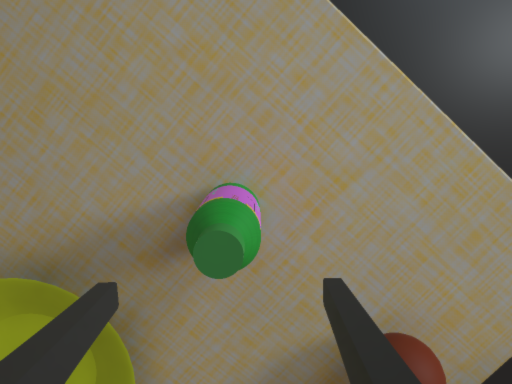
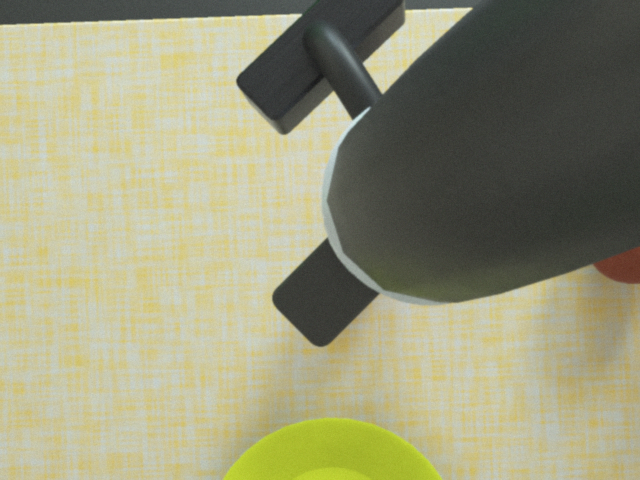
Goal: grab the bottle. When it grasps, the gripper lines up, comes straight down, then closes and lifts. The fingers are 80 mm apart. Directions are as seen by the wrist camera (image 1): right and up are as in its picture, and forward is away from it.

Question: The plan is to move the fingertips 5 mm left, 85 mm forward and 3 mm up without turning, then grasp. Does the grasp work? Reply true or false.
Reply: true
